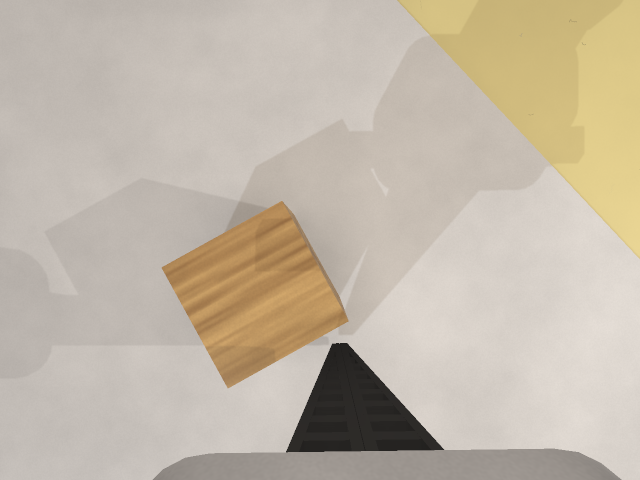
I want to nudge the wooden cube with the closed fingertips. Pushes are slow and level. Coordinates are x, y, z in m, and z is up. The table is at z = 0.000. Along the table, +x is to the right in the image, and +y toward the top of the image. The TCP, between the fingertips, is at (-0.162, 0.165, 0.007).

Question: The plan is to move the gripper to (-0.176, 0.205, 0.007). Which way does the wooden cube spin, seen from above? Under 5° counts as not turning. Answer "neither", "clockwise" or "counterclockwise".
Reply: counterclockwise

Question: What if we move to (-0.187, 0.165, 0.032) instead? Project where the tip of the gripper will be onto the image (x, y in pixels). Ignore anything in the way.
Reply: (285, 366)

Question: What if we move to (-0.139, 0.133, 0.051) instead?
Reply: (405, 472)

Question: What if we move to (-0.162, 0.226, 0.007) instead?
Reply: (339, 231)

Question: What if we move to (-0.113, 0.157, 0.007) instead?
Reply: (430, 361)
